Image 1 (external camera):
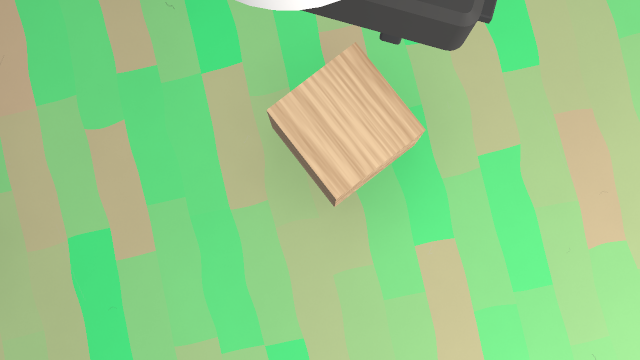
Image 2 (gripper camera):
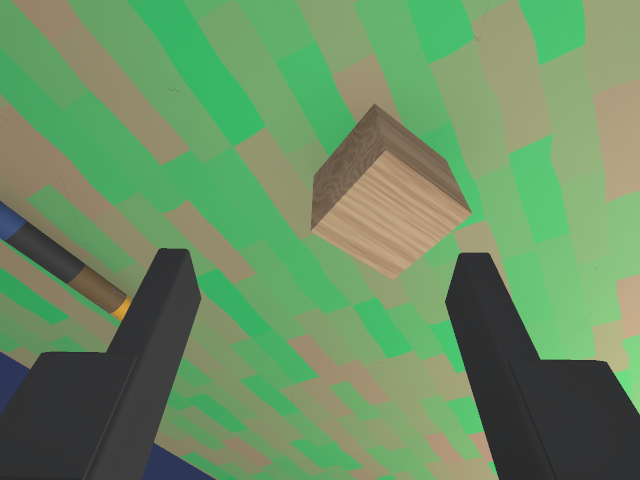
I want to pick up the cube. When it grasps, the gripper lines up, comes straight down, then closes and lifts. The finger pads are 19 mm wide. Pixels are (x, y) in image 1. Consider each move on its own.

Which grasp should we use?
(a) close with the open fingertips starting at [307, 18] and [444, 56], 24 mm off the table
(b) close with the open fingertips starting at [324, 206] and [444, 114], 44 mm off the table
(b)

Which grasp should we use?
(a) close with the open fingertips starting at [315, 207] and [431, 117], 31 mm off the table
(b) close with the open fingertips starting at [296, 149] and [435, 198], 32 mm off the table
(a)

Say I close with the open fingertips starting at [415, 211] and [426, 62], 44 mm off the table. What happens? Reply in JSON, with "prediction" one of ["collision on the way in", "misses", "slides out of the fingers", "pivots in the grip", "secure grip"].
{"prediction": "slides out of the fingers"}
